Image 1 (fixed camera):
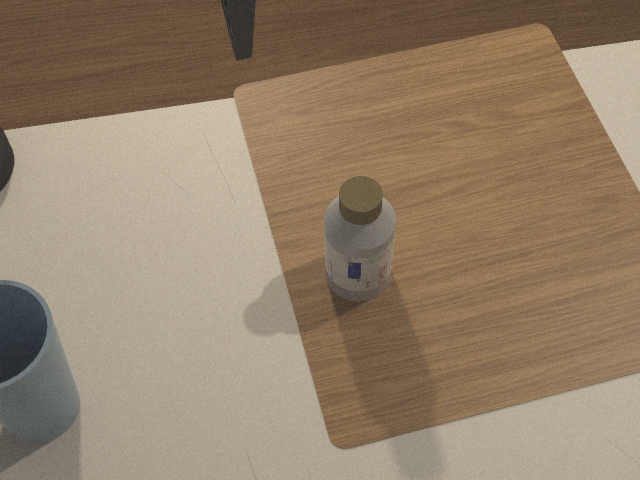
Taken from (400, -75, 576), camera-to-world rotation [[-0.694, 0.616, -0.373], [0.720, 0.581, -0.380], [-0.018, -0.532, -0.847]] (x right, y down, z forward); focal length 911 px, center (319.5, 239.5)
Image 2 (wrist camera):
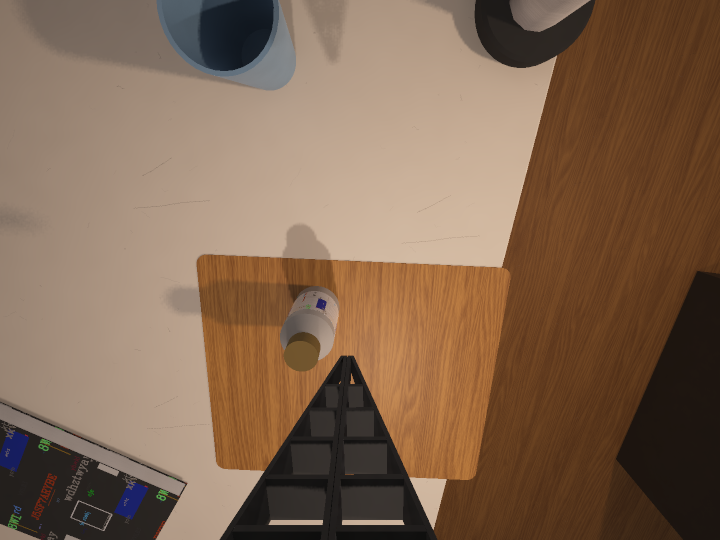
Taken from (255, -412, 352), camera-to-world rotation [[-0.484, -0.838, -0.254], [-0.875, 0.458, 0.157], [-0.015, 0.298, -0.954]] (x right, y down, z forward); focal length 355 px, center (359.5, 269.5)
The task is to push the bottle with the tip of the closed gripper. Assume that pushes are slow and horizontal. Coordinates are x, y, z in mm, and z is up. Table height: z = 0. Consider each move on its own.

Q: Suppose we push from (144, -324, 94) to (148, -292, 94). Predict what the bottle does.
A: It starts to tip over.

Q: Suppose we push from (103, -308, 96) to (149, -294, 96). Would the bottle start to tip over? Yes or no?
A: Yes
